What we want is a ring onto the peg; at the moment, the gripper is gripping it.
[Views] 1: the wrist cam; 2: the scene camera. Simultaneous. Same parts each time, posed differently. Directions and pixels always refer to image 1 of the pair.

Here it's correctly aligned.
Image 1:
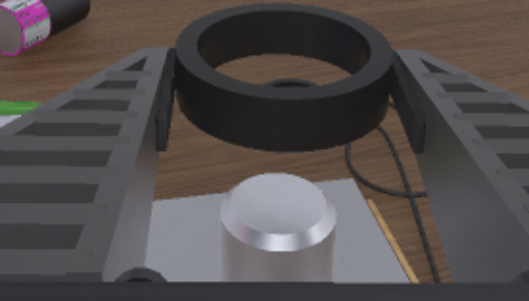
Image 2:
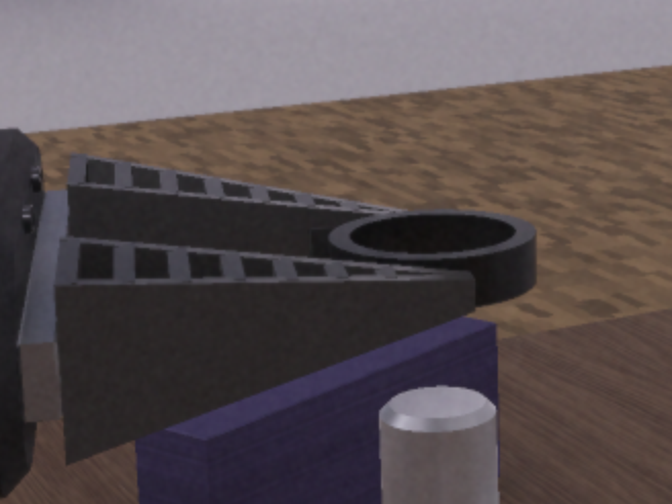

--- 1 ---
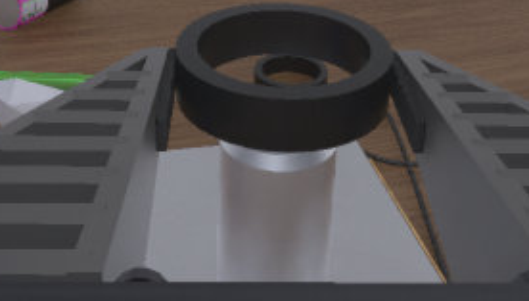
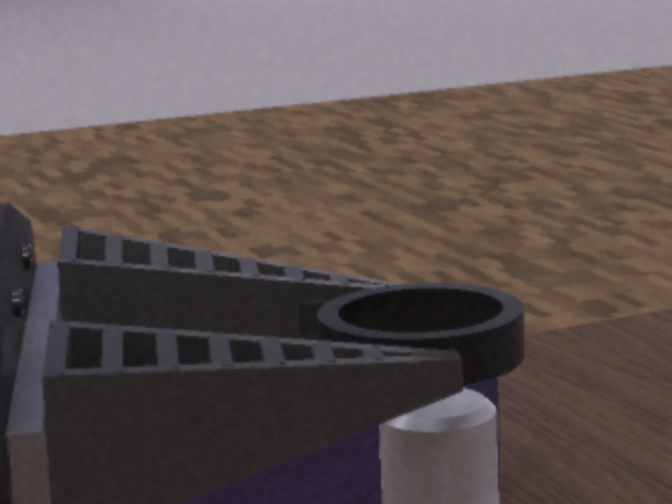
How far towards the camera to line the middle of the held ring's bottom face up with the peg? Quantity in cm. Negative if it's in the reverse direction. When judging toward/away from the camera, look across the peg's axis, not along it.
-0.3
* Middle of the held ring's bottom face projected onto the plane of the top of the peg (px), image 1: (280, 135)

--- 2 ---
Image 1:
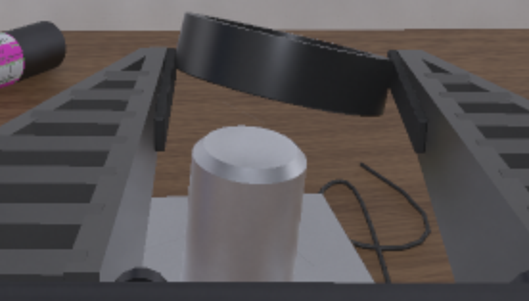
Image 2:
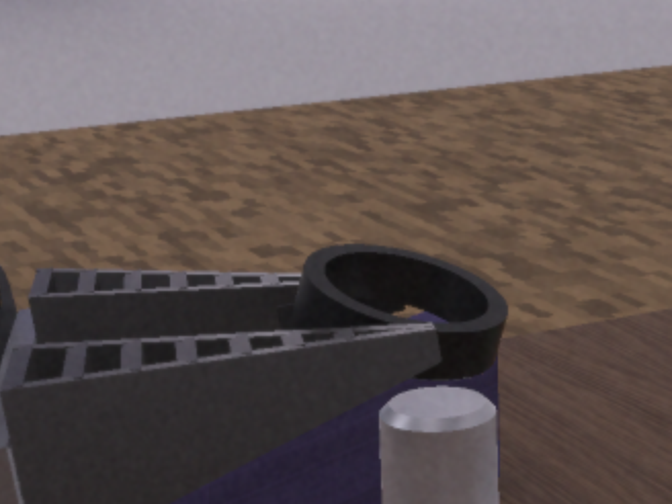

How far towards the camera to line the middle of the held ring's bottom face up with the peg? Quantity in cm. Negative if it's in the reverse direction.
-0.8
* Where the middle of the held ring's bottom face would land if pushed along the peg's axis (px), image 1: (268, 167)

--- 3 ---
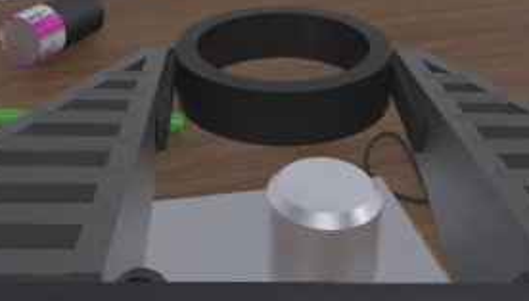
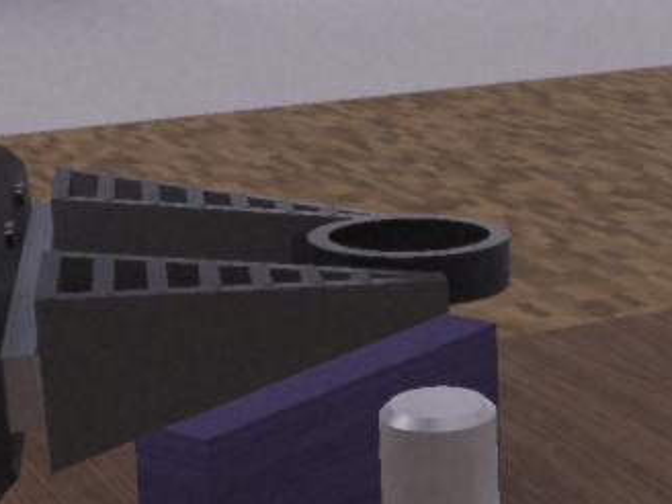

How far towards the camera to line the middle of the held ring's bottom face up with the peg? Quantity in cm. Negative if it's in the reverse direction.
-0.4
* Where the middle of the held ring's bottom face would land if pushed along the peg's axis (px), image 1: (279, 193)
